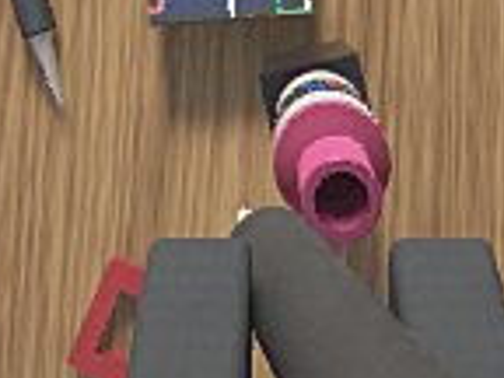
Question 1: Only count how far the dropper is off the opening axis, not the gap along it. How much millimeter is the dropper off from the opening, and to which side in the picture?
14.0 mm to the left
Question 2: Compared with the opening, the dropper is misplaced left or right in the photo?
Left
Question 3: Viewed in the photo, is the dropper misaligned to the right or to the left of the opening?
Left
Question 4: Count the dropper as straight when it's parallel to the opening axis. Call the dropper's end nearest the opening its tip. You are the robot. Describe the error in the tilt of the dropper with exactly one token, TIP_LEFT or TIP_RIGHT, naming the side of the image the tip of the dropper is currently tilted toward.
TIP_LEFT
